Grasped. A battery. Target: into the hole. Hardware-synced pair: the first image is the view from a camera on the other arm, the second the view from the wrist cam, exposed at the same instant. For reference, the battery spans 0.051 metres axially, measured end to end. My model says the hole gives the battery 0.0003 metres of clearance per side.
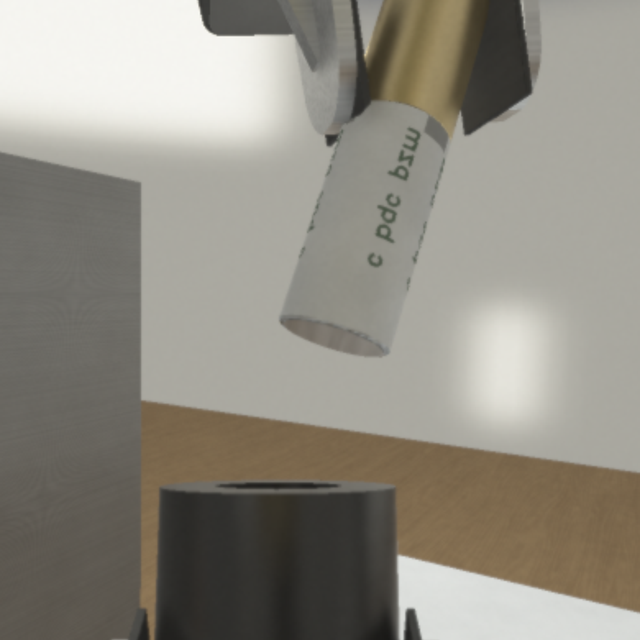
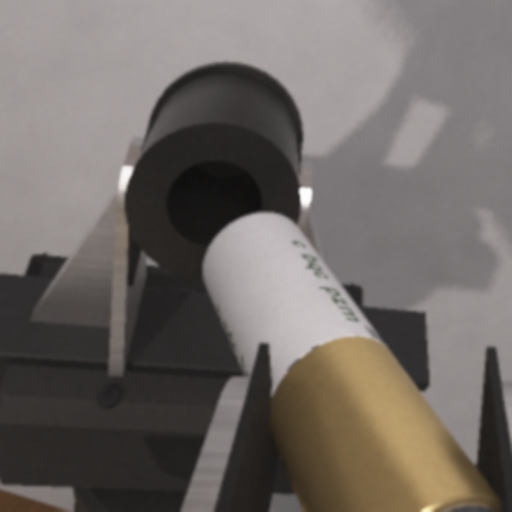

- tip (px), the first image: x=332, y=339
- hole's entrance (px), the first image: x=278, y=485
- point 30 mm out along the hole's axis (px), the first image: x=279, y=239
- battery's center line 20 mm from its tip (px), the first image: x=377, y=194
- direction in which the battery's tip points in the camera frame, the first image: [-0.30, 0.94, -0.18]
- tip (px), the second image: x=255, y=259
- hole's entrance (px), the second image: x=214, y=204
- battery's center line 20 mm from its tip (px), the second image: x=305, y=346
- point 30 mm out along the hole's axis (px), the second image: x=195, y=314
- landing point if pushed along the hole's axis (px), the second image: x=257, y=204
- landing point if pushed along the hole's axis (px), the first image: x=334, y=485
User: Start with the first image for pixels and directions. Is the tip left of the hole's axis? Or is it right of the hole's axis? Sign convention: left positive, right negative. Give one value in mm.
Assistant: -6.6
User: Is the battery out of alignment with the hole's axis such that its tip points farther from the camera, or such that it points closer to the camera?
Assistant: closer
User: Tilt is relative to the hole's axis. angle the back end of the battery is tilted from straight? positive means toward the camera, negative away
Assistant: -2°
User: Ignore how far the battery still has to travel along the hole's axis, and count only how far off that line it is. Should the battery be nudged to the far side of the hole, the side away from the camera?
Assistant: No
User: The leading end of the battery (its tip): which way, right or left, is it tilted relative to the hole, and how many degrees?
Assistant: Left, 17°
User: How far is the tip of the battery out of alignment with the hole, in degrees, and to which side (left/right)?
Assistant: 17 degrees, left
